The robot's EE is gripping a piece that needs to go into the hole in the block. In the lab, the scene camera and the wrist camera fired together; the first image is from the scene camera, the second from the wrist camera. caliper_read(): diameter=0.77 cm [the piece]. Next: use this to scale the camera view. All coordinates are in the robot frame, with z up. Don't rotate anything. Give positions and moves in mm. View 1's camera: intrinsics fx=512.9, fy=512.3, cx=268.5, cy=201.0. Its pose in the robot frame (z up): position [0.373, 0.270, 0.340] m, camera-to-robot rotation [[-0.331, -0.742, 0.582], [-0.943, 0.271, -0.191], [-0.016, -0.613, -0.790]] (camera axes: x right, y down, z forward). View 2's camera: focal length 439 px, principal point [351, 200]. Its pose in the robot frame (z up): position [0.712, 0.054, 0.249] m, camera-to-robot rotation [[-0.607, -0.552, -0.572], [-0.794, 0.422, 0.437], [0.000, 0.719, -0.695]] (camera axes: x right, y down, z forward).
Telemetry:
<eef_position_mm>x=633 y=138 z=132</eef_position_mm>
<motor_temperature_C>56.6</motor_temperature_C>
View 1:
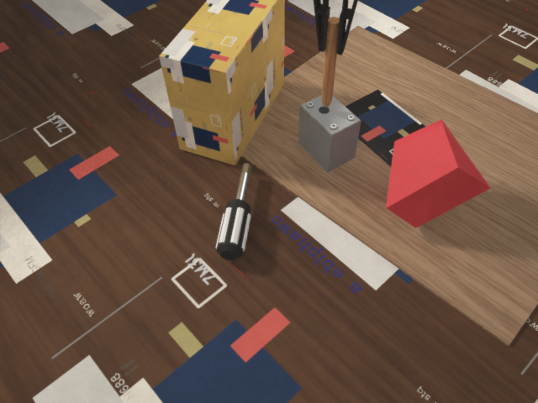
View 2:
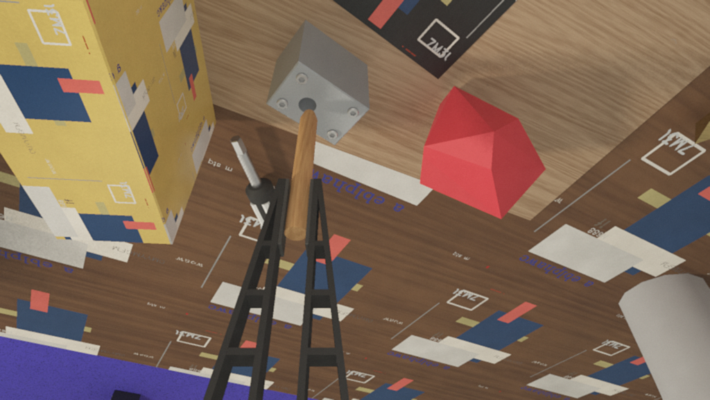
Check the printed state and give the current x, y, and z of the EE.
x=633 y=138 z=132
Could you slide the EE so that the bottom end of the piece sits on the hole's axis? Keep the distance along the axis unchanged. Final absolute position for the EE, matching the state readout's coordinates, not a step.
x=634 y=139 z=132
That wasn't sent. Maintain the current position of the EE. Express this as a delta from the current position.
x=0 y=0 z=0
